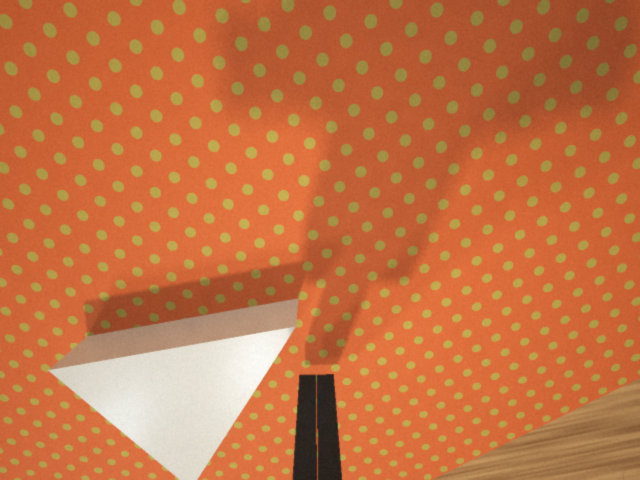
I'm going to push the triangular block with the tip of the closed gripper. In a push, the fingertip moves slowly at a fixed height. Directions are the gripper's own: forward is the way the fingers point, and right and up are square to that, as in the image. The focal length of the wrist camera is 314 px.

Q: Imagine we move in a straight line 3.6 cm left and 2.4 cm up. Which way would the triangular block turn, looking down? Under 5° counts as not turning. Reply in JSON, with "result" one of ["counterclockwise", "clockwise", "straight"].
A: {"result": "counterclockwise"}
